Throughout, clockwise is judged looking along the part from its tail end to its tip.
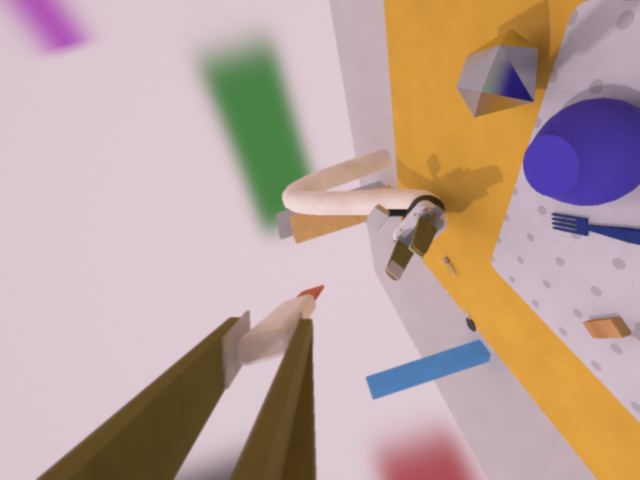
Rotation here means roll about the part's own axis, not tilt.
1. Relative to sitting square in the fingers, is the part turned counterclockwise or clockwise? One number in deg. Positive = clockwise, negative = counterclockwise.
-17.8
